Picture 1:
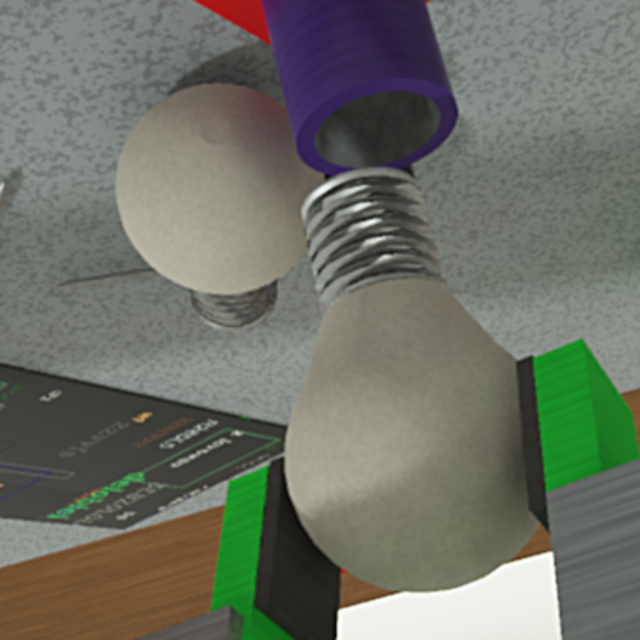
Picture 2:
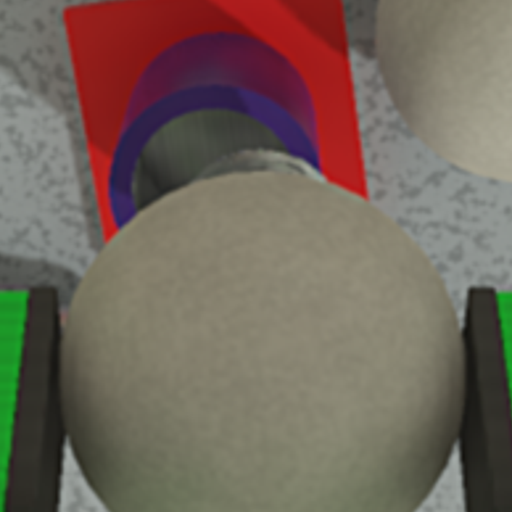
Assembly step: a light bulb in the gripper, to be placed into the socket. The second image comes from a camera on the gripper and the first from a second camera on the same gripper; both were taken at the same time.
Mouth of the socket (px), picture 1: (377, 130)
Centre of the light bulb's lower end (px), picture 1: (360, 199)
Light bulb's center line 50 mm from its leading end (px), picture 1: (444, 555)
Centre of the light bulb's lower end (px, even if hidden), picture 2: (258, 225)
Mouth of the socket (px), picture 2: (215, 189)
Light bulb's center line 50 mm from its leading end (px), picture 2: (263, 445)
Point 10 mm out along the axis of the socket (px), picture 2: (212, 218)
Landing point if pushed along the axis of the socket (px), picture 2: (259, 199)
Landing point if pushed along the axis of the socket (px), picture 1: (345, 142)
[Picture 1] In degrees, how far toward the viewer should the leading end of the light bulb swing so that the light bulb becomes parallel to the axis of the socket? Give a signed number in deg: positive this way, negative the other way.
1
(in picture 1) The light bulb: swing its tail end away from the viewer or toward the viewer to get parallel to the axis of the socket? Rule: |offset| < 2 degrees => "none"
none
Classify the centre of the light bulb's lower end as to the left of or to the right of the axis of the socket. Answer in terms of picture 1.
Left
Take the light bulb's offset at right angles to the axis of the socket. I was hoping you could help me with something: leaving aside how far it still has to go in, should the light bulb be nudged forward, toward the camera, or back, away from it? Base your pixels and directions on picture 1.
forward
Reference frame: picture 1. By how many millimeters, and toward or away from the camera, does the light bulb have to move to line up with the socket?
1 mm toward the camera.
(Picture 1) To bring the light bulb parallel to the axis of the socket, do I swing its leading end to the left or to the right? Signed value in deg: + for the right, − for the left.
-1
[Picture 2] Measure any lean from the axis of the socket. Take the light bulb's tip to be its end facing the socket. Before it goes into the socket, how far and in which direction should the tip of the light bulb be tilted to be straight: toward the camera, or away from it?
2° away from the camera
